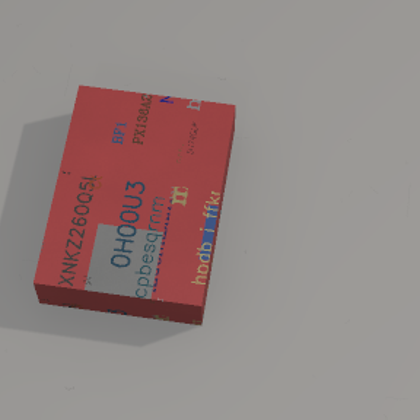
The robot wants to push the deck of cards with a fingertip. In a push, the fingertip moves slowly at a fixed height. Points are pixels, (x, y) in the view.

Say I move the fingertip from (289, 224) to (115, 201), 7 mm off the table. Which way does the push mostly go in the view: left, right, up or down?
left

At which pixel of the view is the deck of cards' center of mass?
(139, 202)

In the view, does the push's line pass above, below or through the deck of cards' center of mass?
Through it

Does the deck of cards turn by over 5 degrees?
No
